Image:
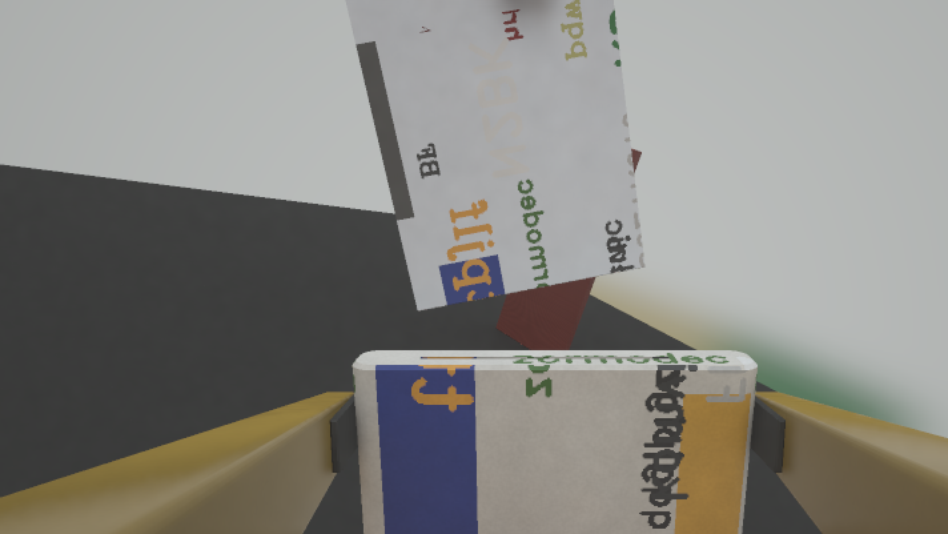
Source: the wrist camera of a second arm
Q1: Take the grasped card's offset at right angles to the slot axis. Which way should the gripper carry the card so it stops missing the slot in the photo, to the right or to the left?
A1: It should carry it to the right.

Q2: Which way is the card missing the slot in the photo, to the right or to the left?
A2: It's missing it to the left.

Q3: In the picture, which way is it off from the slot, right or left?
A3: left

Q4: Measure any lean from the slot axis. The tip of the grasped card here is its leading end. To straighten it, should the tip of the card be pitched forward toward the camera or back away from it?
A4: The tip should be pitched forward toward the camera.

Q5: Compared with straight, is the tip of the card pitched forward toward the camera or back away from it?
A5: The tip is pitched back away from the camera.

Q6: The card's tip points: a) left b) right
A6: b

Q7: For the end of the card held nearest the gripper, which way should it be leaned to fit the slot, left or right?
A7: right

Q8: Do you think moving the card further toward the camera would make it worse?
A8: No
